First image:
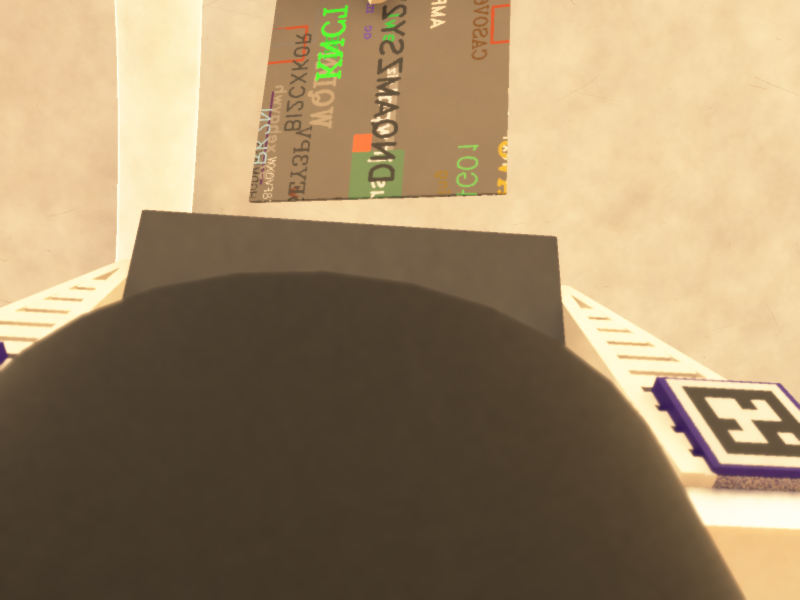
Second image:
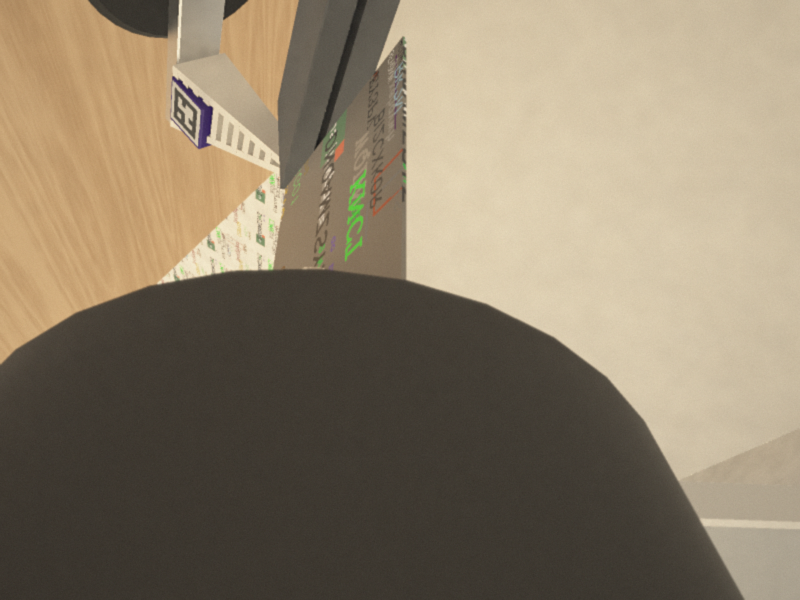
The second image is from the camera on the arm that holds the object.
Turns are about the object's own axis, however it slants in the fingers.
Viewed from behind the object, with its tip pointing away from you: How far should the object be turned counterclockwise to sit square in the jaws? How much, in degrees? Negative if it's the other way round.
+30.5
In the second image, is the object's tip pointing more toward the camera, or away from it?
Away
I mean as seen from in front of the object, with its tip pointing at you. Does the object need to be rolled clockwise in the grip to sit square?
Yes
